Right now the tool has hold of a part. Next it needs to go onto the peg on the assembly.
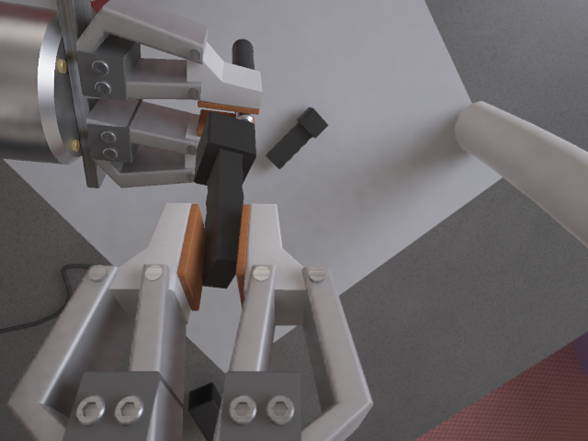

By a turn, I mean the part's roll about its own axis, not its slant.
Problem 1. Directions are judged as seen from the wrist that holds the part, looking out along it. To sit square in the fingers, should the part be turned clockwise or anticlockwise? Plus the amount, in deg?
Anticlockwise, 23°

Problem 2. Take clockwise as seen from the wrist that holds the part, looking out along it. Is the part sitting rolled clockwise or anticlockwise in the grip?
Clockwise

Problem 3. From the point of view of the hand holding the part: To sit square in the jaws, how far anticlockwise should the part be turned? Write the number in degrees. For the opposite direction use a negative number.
+23

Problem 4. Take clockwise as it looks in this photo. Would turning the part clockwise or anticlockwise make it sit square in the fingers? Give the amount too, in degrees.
Anticlockwise, 23°
